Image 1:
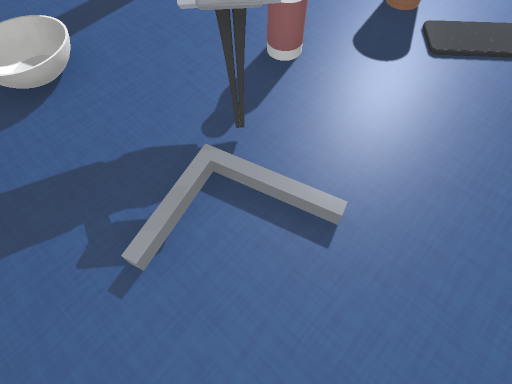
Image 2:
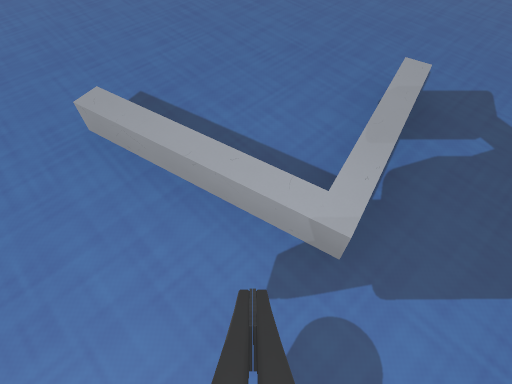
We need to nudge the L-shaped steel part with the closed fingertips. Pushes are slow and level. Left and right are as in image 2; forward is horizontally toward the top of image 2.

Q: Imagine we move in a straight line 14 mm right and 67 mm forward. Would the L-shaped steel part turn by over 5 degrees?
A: No.
